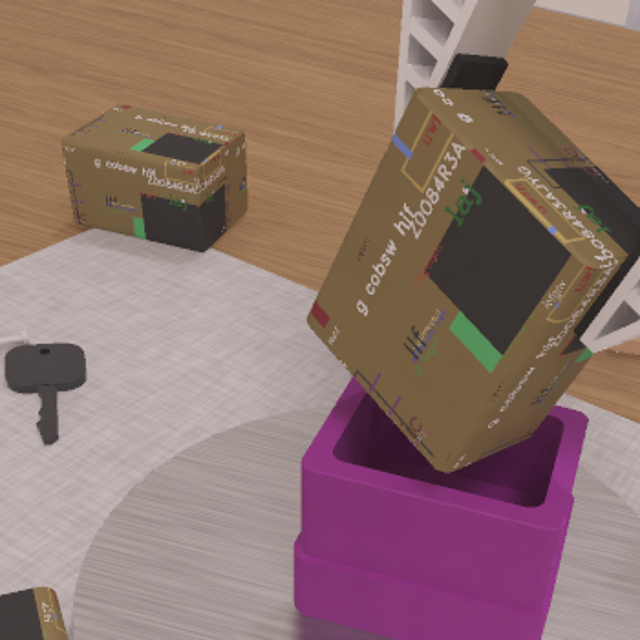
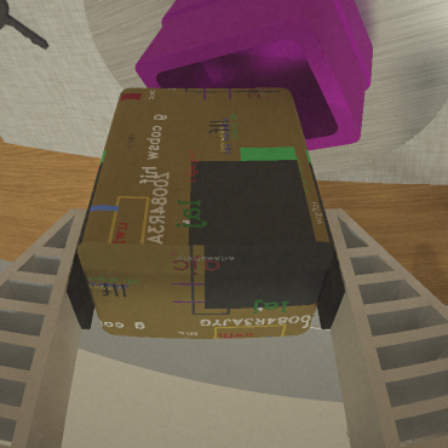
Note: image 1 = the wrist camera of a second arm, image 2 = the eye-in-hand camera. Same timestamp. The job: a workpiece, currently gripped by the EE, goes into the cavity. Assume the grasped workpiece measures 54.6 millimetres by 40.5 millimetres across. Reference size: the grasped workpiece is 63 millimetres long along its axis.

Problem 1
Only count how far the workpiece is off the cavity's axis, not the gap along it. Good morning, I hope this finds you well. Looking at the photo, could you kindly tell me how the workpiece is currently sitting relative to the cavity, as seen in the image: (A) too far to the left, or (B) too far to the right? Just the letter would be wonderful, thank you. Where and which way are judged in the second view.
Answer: A
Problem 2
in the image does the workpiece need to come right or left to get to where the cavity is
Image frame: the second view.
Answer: right
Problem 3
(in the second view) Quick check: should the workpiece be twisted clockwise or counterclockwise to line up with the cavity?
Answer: counterclockwise
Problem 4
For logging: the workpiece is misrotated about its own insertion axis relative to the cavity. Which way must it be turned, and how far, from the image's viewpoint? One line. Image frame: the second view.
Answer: counterclockwise 28 degrees
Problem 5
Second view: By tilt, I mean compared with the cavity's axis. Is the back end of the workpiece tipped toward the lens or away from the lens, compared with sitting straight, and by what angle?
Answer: Toward the lens, 16°
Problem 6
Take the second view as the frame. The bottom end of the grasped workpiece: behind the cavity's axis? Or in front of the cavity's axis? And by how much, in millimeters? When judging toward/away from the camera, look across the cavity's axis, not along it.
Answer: Behind, 7.0 mm
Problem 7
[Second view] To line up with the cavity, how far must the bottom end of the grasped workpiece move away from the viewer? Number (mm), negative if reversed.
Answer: -7.0
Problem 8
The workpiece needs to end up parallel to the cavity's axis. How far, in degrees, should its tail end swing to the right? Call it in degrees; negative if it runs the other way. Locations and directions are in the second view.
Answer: -15
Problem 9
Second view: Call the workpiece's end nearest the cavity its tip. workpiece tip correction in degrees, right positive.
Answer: 15
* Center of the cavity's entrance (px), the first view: x=453, y=437
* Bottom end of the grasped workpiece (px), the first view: x=421, y=380
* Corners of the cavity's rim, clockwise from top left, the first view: x=376, y=373, x=566, y=419, x=542, y=511, x=327, y=458
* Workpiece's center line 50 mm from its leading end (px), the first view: x=520, y=220
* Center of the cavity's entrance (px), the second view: x=245, y=104
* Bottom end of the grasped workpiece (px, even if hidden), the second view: x=205, y=138
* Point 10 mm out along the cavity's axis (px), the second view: x=237, y=124
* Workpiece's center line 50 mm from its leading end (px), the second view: x=205, y=257
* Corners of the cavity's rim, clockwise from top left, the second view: x=151, y=74, x=295, y=36, x=341, y=133, x=207, y=154
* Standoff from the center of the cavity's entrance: 15.1 mm
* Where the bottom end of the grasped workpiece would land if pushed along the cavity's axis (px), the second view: x=219, y=108
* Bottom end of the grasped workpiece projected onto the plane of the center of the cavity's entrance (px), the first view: x=416, y=427
